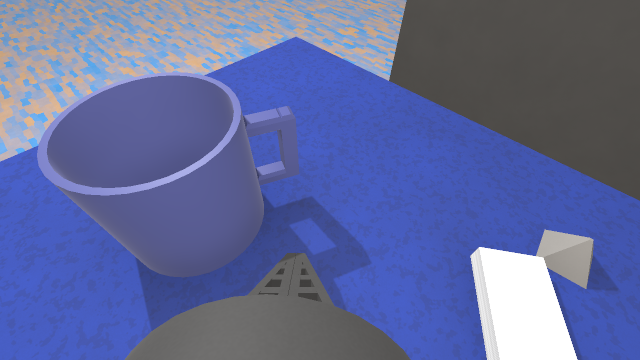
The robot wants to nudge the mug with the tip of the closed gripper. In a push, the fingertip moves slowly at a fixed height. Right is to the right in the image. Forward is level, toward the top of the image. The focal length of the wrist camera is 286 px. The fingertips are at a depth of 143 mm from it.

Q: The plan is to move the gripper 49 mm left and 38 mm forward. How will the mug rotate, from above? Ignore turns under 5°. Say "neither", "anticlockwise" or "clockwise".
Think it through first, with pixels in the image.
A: The push goes from (296, 262) to (215, 199).
In the image, it goes mostly left.
The center of mass is at (193, 182).
The push's line passes through the center of mass.
Pushing left, through the center of mass, slides it with almost no turn.
Answer: neither

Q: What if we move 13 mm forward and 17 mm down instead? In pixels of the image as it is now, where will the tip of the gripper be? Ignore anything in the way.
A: (298, 253)

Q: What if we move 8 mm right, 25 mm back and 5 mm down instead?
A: (311, 317)

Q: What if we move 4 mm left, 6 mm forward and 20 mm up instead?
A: (285, 231)

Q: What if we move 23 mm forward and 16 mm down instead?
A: (299, 236)

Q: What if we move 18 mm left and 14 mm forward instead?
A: (262, 237)

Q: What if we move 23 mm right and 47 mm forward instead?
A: (337, 188)

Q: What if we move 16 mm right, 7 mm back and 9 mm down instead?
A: (327, 283)

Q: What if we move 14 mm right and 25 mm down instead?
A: (322, 280)
